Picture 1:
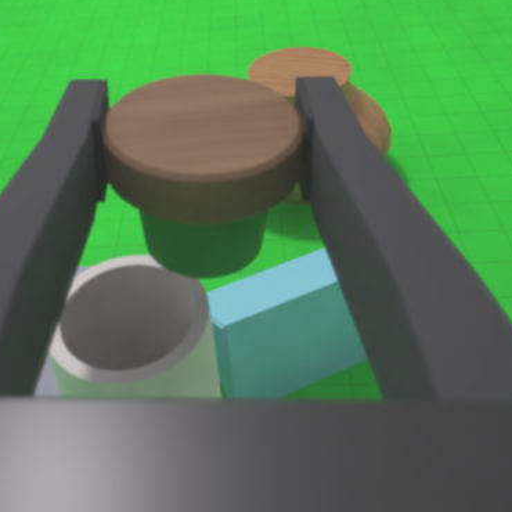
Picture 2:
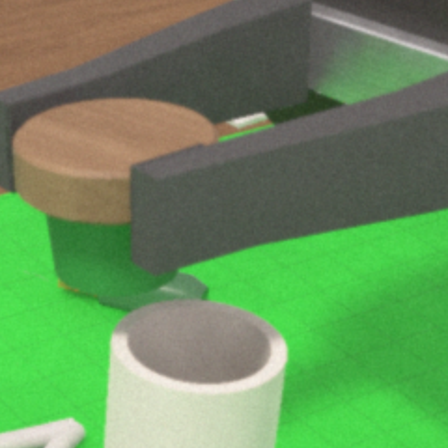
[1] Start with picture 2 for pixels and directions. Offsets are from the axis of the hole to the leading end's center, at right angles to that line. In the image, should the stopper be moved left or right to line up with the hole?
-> Right
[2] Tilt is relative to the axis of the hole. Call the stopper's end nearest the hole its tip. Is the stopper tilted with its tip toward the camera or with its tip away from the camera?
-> It's tilted 3° with its tip toward the camera.
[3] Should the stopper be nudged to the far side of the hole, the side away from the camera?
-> No
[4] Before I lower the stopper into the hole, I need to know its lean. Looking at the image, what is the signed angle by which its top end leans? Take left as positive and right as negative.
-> 4°
